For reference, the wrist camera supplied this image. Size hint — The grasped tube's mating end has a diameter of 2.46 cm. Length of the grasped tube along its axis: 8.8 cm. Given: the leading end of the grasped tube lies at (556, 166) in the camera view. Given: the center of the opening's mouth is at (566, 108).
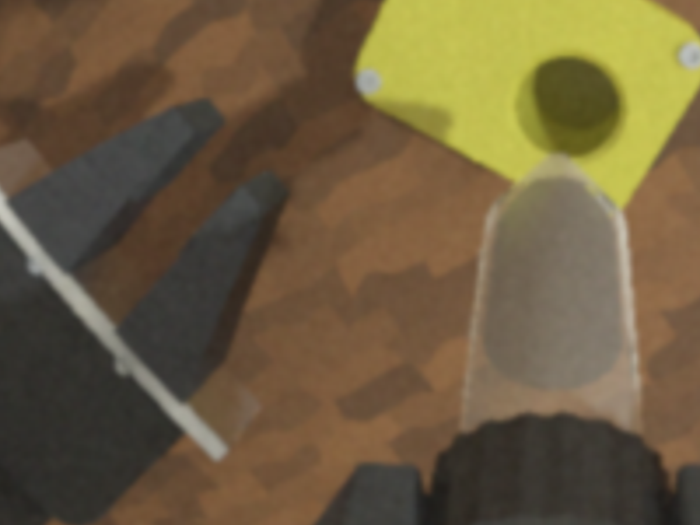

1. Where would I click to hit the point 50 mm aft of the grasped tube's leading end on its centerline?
(552, 351)
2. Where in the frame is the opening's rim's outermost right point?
(620, 110)
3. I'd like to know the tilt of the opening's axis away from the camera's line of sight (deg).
11°
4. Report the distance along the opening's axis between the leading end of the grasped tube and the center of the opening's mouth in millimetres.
Can't tell exactly when looking along the axis: about 29 to 50 mm. A look from the side would help.
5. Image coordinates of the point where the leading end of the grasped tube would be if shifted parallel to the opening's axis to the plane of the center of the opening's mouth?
(573, 124)
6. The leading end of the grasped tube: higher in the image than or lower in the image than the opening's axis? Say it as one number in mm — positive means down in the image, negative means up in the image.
4
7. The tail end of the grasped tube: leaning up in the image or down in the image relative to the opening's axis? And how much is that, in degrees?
Down, 19°
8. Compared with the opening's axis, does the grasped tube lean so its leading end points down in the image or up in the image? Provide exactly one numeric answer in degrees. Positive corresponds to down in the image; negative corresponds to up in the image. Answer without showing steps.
-19
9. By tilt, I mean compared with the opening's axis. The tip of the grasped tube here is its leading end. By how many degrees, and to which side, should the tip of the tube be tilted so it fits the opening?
4° to the right
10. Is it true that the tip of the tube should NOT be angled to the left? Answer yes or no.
yes
